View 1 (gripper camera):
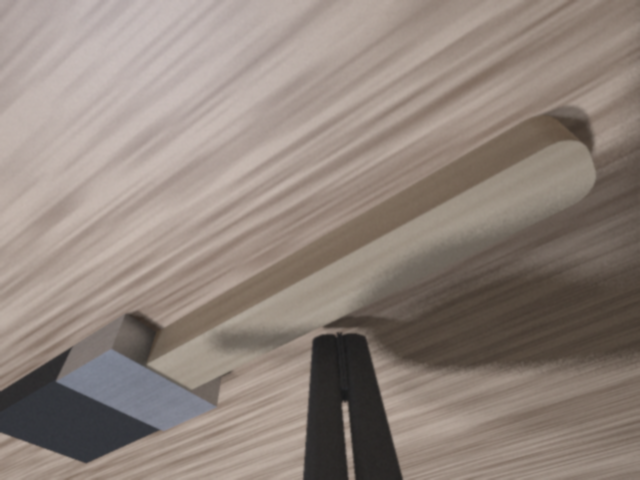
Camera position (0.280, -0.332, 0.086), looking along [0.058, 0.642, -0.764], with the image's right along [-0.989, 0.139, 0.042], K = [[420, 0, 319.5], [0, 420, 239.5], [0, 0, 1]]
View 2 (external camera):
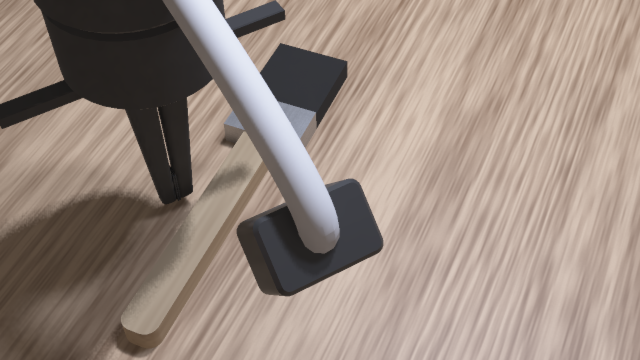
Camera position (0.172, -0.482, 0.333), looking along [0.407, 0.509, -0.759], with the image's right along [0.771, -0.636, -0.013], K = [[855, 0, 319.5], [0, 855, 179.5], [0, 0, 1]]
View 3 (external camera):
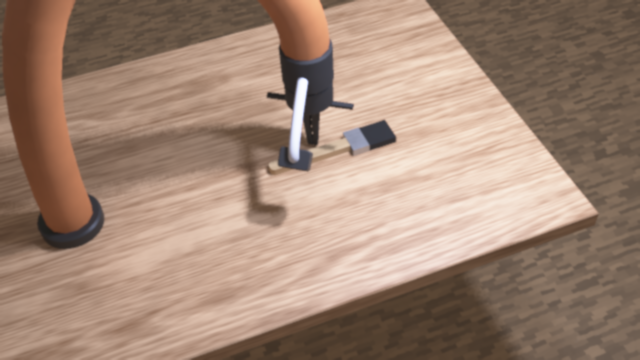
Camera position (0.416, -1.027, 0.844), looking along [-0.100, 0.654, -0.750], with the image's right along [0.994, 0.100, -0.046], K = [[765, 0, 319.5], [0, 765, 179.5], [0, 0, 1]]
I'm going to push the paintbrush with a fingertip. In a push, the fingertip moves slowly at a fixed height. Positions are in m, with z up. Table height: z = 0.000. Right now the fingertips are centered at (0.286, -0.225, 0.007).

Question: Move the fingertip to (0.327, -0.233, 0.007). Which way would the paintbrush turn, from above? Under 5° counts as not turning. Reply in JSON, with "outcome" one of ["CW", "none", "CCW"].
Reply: {"outcome": "CCW"}
